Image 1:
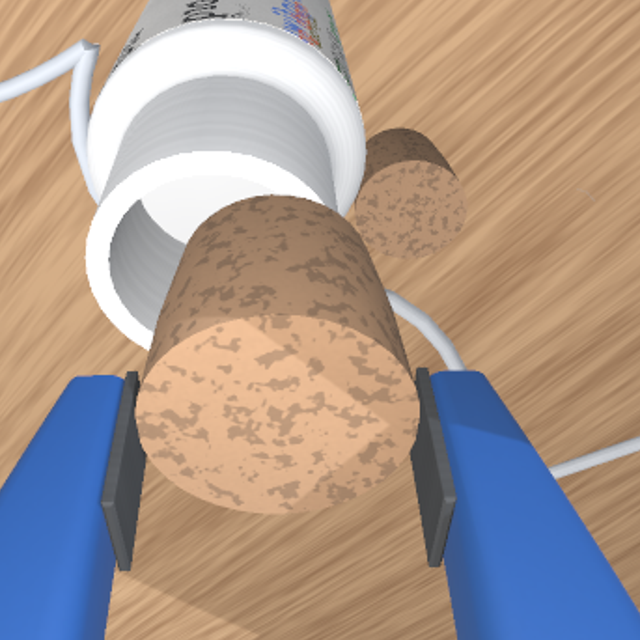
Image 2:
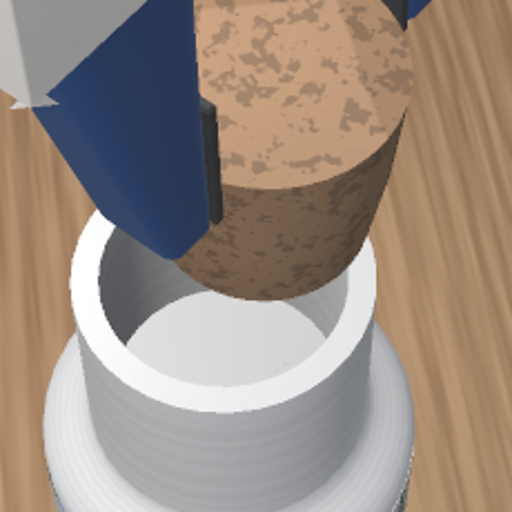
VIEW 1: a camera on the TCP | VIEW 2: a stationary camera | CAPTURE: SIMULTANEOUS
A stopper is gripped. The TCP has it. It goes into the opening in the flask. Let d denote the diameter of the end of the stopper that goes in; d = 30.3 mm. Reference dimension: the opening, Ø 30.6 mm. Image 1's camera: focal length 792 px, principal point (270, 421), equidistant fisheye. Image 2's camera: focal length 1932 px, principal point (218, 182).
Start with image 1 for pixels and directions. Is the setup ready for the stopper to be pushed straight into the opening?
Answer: Not yet. Move the stopper 8.7 mm to the left and 1.5 mm away from the viewer. Then guide it straight in.
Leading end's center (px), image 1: (275, 277)
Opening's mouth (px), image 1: (214, 268)
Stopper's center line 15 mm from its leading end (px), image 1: (276, 347)
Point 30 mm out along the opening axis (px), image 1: (200, 414)
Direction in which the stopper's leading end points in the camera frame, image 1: [0.00, -0.72, 0.69]
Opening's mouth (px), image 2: (223, 275)
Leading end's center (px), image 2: (262, 207)
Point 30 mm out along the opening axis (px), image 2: (218, 132)
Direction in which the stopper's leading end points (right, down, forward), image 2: [0.00, 0.55, 0.84]
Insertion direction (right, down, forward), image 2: [0.02, 0.56, 0.83]
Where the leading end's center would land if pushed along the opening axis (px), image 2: (262, 224)
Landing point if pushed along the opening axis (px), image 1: (275, 262)

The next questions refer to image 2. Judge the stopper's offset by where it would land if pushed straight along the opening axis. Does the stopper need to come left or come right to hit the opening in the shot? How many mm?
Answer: Left, 5.0 mm

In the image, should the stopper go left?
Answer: Yes
